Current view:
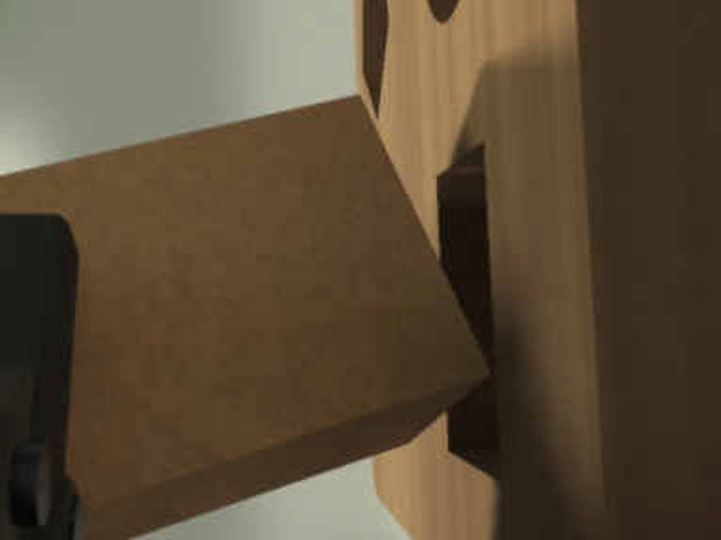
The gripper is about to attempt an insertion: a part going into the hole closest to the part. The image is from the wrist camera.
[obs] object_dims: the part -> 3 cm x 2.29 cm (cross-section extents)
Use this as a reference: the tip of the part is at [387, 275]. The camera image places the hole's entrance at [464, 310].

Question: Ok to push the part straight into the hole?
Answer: No. Tilt the part's rear end 14° up in the image and 17° away from the camera, pivoting on its tip. Roll it 20° clockwise, as seen from its rear end. Shift the part 3.9 mm down in the image and 1.4 mm away from the camera. Then push it straight in.
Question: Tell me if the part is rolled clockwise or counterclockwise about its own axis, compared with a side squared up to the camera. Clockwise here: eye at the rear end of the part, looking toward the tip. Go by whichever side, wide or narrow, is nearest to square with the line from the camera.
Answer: counterclockwise
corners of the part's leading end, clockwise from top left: [361, 93], [494, 372], [411, 443], [306, 202]
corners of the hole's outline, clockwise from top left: [436, 176], [484, 140], [500, 482], [448, 451]
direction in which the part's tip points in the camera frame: [0.92, -0.24, 0.31]
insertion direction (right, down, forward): [1.00, -0.03, 0.00]
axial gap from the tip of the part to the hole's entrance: 8.0 mm
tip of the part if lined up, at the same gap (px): [386, 312]
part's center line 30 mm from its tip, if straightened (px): [93, 282]
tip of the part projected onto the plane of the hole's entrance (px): [465, 273]
